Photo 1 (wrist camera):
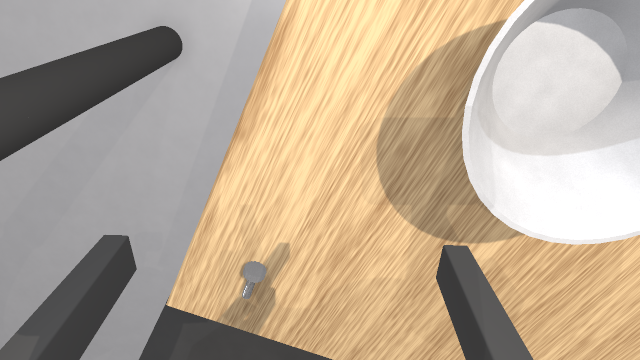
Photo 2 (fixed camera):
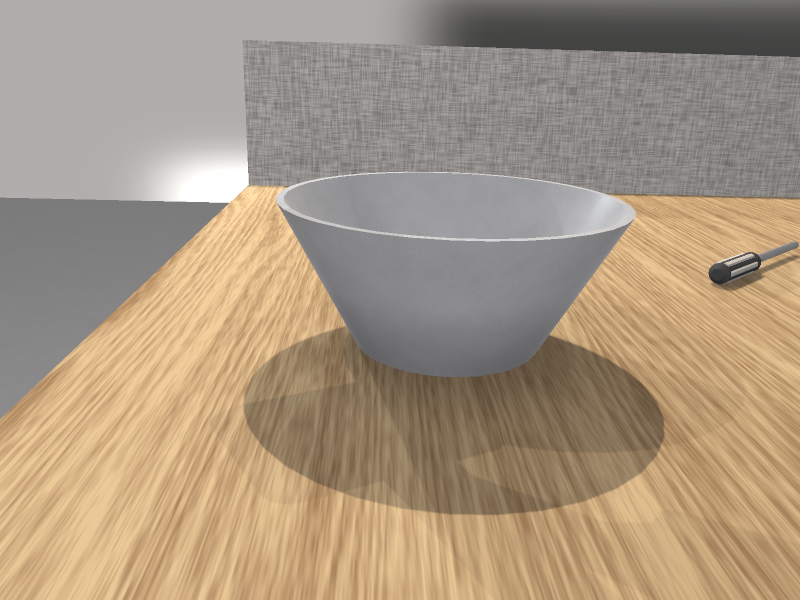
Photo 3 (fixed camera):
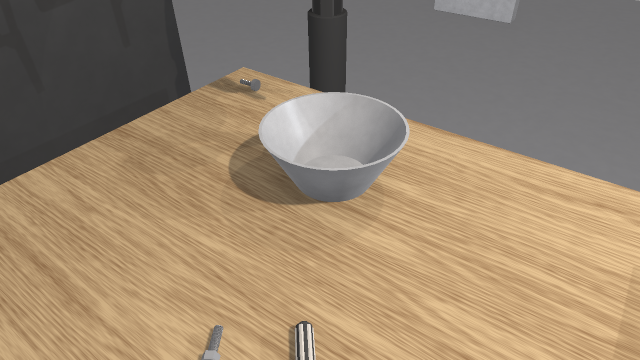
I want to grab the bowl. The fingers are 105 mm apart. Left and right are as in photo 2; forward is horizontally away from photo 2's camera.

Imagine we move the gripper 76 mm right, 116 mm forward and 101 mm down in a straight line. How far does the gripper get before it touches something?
All the way
